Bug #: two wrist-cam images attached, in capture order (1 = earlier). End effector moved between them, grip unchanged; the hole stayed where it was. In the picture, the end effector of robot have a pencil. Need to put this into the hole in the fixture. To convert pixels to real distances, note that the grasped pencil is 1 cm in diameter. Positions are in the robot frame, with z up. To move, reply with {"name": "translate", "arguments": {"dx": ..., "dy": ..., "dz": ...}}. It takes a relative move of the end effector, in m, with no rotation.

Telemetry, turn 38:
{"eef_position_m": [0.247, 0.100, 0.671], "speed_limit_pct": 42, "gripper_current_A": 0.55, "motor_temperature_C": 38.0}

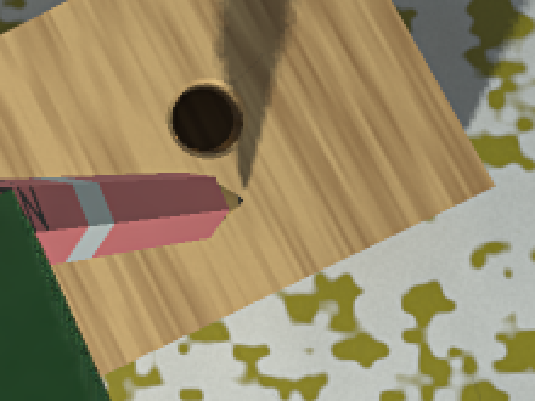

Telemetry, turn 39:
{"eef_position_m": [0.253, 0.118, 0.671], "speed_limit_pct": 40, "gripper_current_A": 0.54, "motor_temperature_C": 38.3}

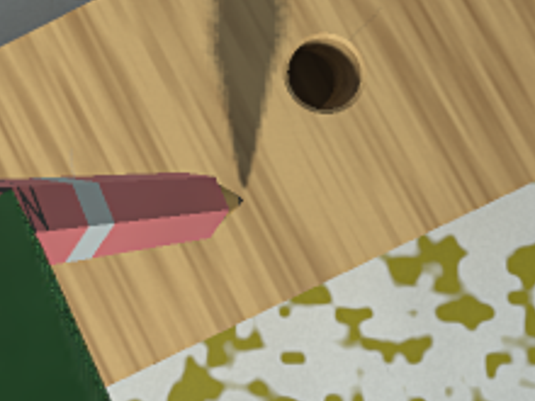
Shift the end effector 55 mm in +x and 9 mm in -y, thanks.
{"name": "translate", "arguments": {"dx": 0.055, "dy": -0.009, "dz": 0.000}}
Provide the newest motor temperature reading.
38.3 C
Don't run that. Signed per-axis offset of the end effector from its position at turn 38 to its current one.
[0.006, 0.018, 0.000]
